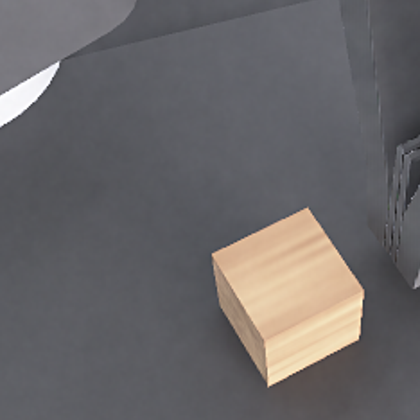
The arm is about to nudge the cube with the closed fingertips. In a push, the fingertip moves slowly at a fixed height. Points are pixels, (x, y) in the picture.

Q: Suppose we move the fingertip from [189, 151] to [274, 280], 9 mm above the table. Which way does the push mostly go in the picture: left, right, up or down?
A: down

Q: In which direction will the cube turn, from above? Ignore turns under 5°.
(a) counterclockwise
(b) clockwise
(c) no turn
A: c
